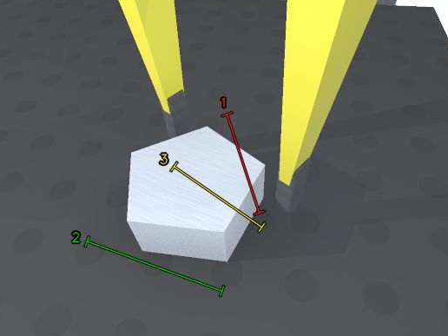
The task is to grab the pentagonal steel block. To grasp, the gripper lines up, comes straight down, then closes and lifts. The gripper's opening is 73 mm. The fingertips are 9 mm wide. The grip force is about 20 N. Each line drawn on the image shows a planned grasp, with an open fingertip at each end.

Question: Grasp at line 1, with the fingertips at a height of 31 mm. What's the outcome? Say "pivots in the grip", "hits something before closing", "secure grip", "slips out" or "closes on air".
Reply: closes on air
